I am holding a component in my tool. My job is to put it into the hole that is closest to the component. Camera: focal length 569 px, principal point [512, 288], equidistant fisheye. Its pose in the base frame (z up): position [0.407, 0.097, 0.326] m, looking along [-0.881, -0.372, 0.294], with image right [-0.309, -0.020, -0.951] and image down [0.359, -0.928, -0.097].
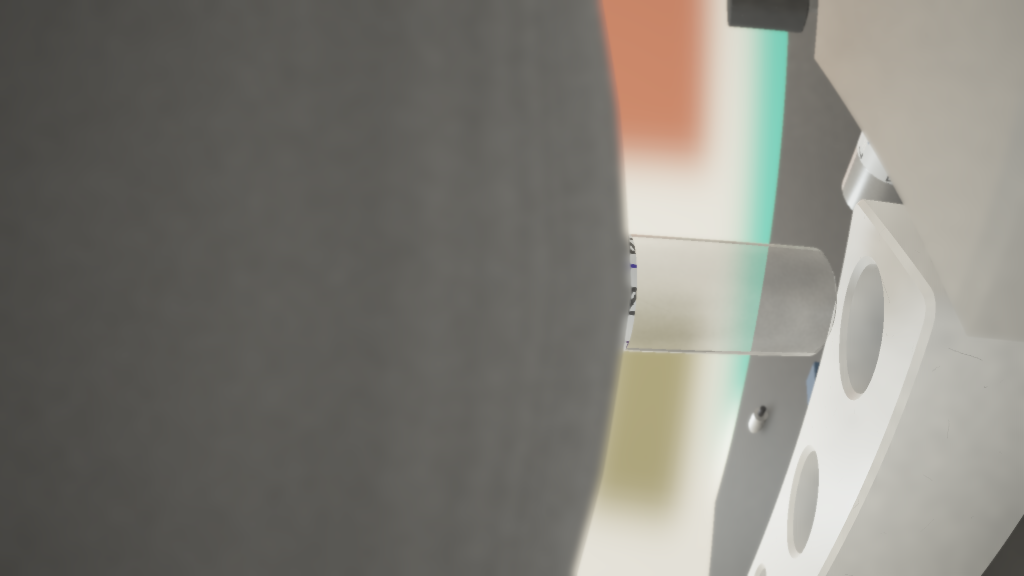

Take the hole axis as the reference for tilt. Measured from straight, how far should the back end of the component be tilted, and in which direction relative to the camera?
16°, away from the camera
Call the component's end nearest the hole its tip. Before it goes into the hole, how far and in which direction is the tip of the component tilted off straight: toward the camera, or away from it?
16° away from the camera
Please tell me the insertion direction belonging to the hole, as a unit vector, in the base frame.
[0.00, 0.00, -1.00]
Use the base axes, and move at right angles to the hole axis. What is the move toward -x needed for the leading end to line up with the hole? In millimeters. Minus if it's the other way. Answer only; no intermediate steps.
-10
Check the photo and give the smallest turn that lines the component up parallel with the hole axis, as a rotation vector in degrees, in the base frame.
[3, -16, 0]
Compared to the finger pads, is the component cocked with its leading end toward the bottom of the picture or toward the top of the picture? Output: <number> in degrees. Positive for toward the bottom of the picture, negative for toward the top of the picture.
0
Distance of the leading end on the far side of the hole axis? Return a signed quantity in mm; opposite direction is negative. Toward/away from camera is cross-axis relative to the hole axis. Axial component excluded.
9
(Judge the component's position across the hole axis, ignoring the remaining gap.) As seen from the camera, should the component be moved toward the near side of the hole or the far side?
near
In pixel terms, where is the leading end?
[812, 301]
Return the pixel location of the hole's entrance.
[859, 328]
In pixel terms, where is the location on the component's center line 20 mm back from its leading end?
[733, 297]
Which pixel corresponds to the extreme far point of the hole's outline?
[842, 325]
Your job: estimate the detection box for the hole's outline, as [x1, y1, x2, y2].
[840, 262, 881, 393]
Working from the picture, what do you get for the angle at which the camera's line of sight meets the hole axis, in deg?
72
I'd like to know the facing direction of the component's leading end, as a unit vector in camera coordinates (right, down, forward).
[1.00, 0.05, -0.02]
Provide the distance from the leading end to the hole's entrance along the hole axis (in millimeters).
9
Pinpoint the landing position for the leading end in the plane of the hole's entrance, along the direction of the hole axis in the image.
[849, 305]
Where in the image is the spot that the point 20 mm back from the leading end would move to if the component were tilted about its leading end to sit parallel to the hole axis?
[727, 293]
